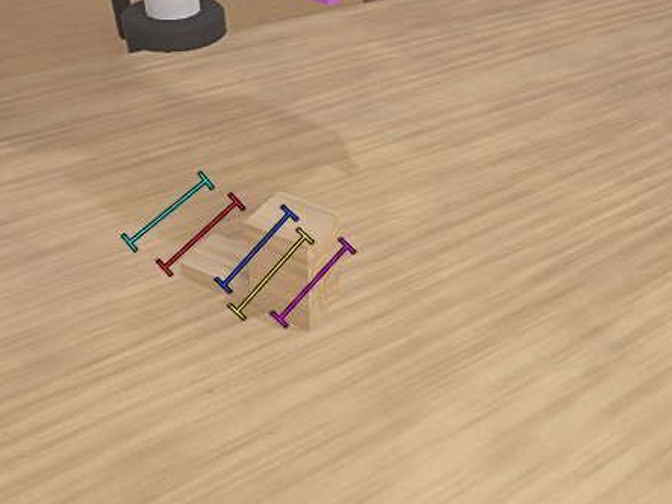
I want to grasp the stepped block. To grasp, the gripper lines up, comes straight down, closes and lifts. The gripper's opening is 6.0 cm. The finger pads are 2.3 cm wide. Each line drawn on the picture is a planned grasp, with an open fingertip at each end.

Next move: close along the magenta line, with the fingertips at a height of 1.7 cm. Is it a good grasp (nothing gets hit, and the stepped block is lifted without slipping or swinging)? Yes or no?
Yes
